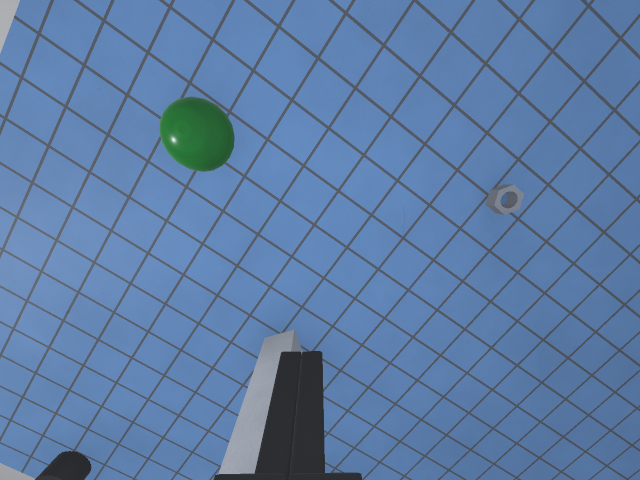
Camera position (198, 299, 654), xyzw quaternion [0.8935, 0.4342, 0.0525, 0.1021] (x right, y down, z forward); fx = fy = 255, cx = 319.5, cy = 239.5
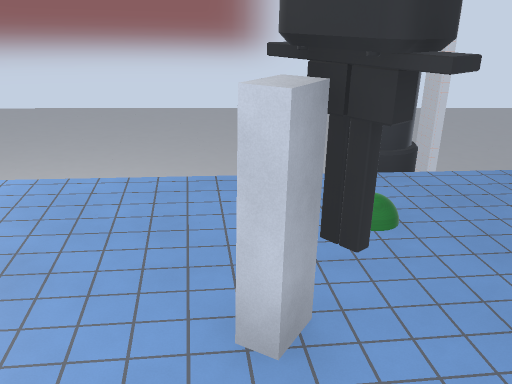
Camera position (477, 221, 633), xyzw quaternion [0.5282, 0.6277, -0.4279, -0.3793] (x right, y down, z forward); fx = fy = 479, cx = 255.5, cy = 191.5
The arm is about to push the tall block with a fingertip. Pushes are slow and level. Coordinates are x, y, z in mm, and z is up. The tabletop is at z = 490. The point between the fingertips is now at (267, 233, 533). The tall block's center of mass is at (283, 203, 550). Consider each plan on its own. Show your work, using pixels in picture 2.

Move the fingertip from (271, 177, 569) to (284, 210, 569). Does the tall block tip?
Center of mass: (280, 217)
Path: (227, 163) to (297, 177)
The push is 79 mm up, and the edge of the base is 11 mm past the center of mass.
Tipping takes table friction over about 0.1, and most tables have more.
Answer: Yes

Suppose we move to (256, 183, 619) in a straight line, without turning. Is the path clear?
Path of the gripper's tip: (343, 241) to (247, 49)
Height above the table: 43 mm to 129 mm
After 9 mm, a finger hits the tall block at (329, 78).
Answer: No.

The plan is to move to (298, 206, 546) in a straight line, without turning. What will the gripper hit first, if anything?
Path of the gripper's tip: (343, 241) to (282, 240)
Height above the table: 43 mm to 56 mm
After 3 mm, a finger hits the tall block at (326, 110).
Answer: The tall block
